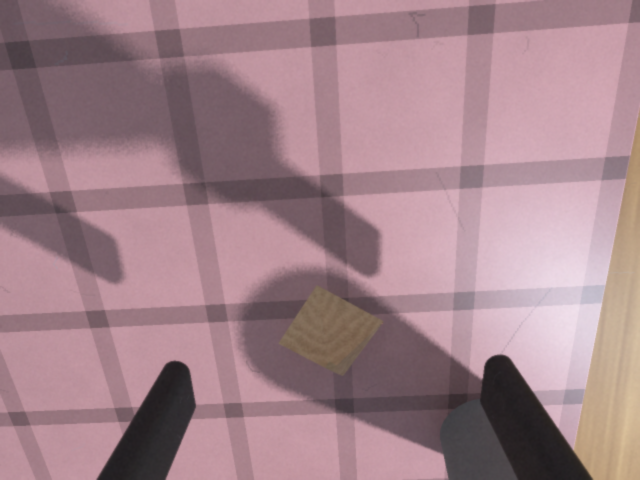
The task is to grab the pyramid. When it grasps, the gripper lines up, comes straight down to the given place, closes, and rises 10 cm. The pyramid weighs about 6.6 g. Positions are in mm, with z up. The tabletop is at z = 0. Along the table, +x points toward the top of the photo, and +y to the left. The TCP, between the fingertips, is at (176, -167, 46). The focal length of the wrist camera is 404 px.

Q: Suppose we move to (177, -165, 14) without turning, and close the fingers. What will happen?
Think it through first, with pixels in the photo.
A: Open fingertips: (213, 332) and (448, 327)
Their height above the table: 14 mm
Way in: clear.
The fingers overlap it by 10 mm from their tips.
They meet a corner or a slope.
That's too steep for friction to hold.
Answer: It slips out of the fingers as they lift.

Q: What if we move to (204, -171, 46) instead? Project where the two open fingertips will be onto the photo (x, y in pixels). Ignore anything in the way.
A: (197, 313) and (505, 306)
